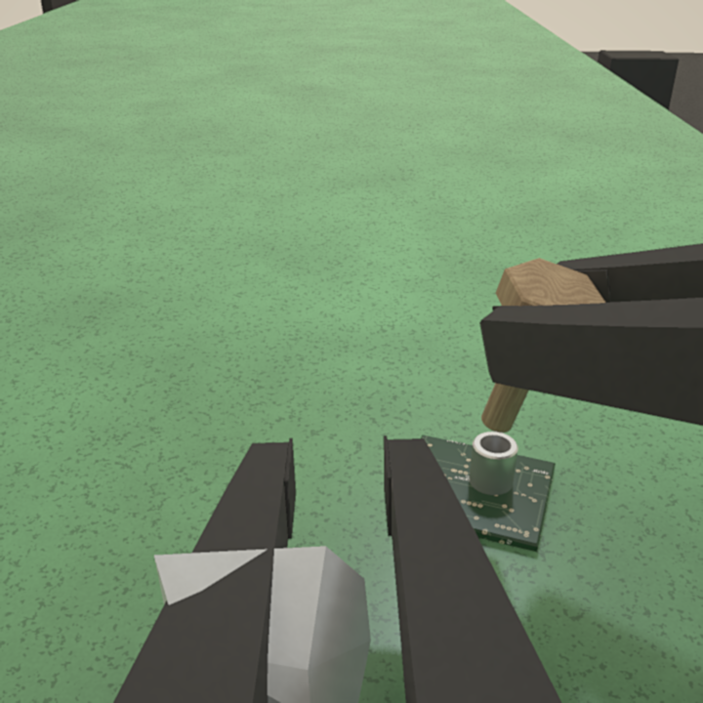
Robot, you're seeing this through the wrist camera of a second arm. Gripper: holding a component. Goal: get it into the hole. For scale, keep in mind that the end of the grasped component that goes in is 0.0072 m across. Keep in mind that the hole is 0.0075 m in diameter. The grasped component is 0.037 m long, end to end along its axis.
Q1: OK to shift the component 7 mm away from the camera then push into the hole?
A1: Not yet. Swing the component's rear end 13 degrees left and 6 degrees away from the camera, pivoting on its tip. Then make that move, and slide it straight in.
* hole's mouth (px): (495, 444)
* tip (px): (496, 421)
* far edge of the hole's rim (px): (496, 435)
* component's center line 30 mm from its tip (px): (543, 315)
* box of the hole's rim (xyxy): [479, 434, 511, 453]
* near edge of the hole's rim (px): (494, 453)
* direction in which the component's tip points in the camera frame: [-0.21, 0.77, 0.61]
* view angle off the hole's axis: 54 degrees
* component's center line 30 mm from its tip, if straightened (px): (511, 302)
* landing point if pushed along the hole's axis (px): (491, 460)
